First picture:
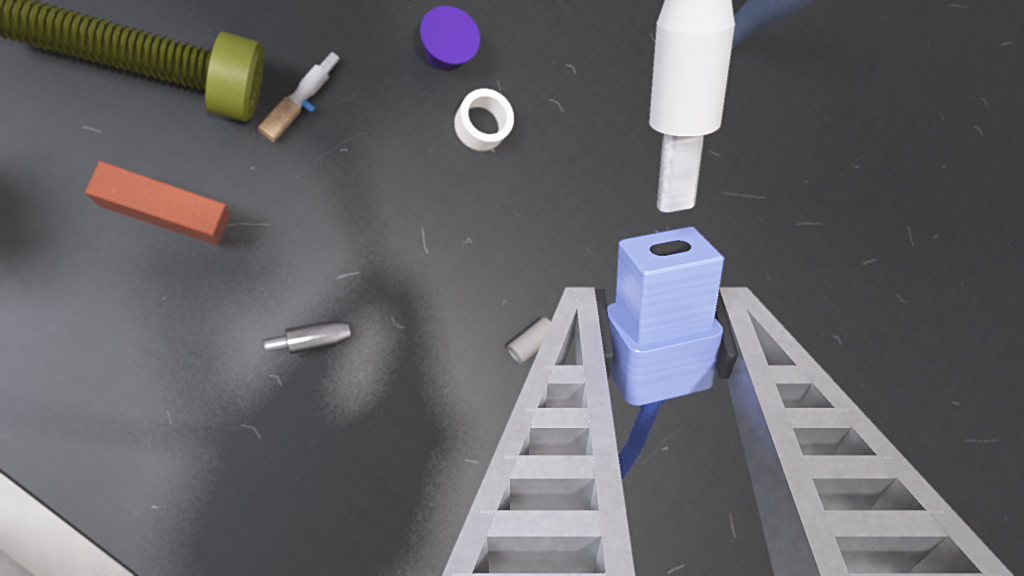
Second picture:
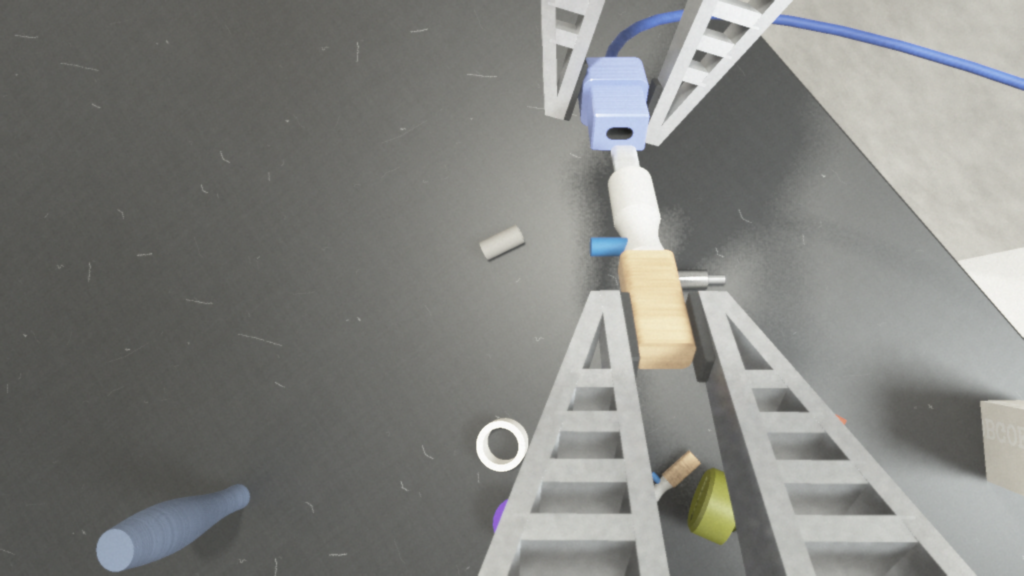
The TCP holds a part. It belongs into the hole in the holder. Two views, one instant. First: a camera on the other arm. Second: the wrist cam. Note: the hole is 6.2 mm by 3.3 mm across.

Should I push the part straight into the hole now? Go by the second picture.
Yes. It's lined up and straight, so guide it straight in.
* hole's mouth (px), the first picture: (670, 248)
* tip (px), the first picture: (675, 205)
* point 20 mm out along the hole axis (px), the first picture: (684, 113)
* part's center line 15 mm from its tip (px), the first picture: (687, 98)
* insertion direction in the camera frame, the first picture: [0.05, 0.81, 0.58]
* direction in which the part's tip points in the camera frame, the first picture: [0.05, 0.81, 0.58]
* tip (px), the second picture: (623, 150)
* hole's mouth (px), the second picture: (619, 133)
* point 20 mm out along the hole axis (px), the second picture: (630, 187)
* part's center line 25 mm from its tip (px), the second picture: (637, 224)
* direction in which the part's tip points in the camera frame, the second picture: [0.01, -0.71, 0.70]
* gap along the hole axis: 6.9 mm
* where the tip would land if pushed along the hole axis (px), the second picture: (619, 132)
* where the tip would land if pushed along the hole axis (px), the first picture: (671, 248)

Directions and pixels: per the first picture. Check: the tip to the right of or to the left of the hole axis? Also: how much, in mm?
right, 0.1 mm

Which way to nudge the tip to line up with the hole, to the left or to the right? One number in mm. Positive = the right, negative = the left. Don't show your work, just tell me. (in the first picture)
-0.1
